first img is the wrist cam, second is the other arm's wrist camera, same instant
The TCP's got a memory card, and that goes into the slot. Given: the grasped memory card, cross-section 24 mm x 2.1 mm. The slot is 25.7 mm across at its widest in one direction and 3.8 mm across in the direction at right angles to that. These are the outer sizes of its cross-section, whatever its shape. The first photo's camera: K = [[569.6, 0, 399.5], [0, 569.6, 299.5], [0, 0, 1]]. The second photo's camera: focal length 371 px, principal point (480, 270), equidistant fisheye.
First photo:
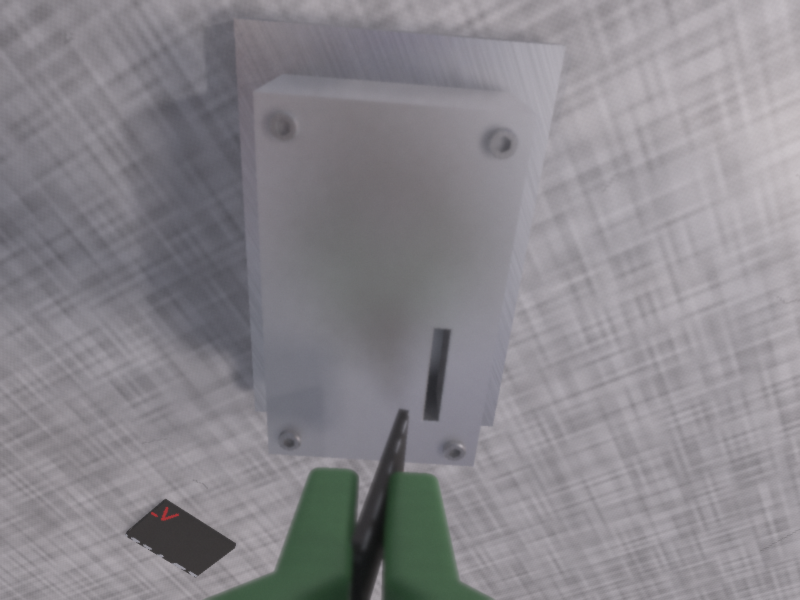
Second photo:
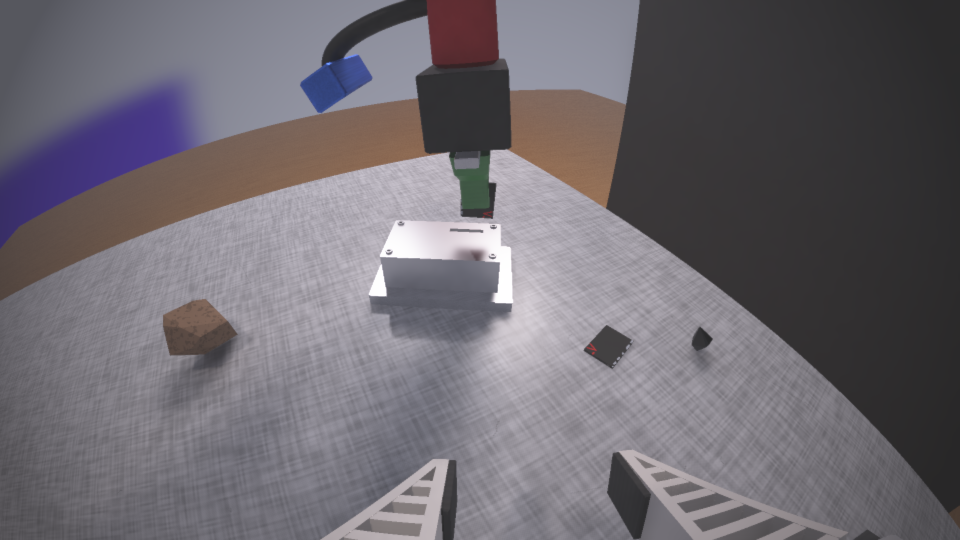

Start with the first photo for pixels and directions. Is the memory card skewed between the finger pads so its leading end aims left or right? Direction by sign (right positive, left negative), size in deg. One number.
13
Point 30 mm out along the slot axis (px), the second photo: (467, 196)
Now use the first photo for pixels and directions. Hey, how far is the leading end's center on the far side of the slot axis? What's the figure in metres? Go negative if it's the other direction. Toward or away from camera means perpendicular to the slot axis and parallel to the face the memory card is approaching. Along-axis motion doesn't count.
0.007
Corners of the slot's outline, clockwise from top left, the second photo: (450, 228), (483, 230), (483, 232), (450, 231)
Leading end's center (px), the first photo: (400, 453)
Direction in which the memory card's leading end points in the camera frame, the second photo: [-0.05, 0.63, 0.77]
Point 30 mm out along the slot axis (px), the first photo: (444, 473)
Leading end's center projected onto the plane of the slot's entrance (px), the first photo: (401, 402)
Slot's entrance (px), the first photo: (436, 377)
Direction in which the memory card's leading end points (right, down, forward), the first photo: [0.23, -0.47, 0.85]
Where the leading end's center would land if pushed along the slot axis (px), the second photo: (476, 236)
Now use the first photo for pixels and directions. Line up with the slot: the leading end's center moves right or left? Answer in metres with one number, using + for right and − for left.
0.008
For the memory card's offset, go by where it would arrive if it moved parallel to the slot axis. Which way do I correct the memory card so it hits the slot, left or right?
right
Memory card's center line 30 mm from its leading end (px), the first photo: (358, 580)
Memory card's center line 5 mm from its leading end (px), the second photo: (477, 211)
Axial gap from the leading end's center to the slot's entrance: 0.017 m
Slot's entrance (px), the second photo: (466, 230)
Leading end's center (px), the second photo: (476, 216)
